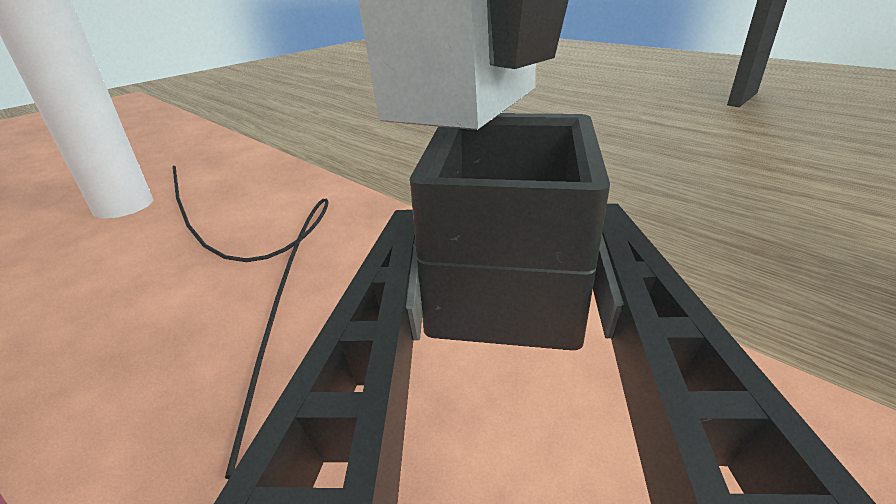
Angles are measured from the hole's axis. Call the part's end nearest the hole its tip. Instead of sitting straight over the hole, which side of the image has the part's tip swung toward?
Right

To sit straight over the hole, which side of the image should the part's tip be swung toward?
Left

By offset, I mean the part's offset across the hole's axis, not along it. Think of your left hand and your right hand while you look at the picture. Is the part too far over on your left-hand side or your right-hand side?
It's too far over on the left-hand side.

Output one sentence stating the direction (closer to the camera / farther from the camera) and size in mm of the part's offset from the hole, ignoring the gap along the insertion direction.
The part is 11.1 mm farther from the camera.
